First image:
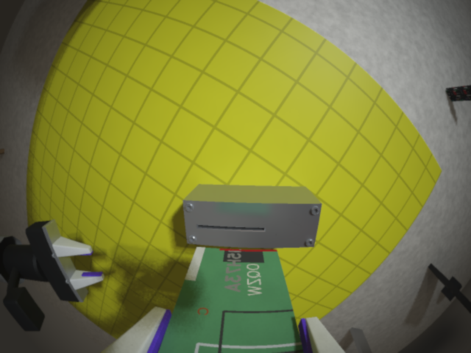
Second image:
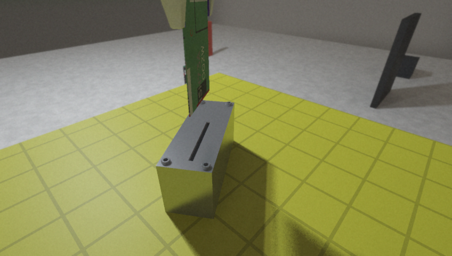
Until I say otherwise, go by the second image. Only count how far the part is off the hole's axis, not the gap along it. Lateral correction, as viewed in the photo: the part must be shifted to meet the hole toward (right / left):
Left
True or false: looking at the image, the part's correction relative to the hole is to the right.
False
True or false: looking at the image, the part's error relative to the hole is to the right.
True
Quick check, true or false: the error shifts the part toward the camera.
False
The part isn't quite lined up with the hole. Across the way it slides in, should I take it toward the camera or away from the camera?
toward
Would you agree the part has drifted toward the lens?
No
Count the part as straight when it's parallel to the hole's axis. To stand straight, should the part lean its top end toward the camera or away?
toward
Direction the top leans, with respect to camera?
Away from the camera.
